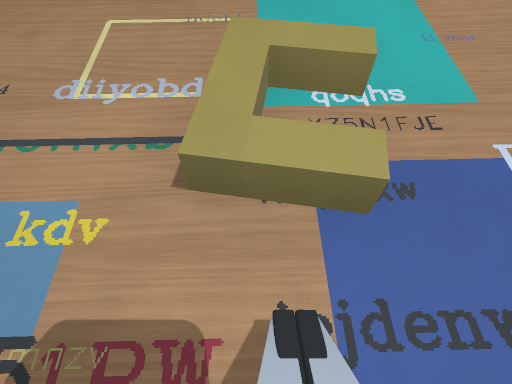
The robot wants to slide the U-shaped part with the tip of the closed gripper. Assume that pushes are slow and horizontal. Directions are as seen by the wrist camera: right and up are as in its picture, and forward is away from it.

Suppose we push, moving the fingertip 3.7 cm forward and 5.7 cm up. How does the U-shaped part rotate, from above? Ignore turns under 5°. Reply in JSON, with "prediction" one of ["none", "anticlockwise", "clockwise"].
{"prediction": "none"}
